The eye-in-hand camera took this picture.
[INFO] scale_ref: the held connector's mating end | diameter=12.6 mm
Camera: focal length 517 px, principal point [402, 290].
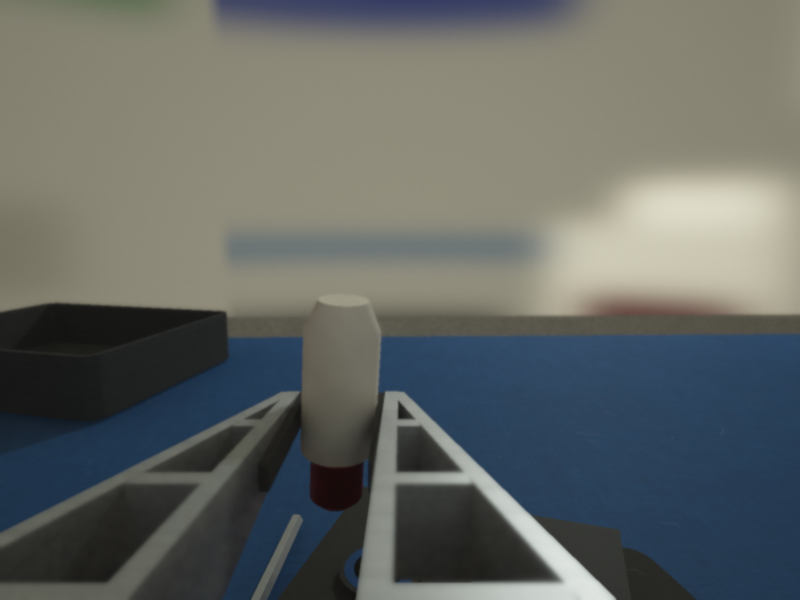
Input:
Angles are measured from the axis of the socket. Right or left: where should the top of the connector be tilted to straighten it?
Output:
left
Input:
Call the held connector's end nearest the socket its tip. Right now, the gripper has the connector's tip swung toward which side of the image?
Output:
Left
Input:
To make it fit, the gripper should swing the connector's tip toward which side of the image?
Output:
Right
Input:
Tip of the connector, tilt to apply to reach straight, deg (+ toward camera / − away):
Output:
4°
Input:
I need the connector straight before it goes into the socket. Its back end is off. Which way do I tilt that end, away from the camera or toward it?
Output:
Away from the camera.
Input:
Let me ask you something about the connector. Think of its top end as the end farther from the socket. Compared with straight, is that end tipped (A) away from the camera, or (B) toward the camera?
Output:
B
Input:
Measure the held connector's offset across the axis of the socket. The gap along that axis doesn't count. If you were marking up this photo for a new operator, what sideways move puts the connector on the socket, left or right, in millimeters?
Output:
Right, 10.7 mm
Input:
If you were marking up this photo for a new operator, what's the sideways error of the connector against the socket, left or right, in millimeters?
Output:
Left, 10.7 mm
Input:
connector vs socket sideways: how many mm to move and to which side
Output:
10.7 mm, right
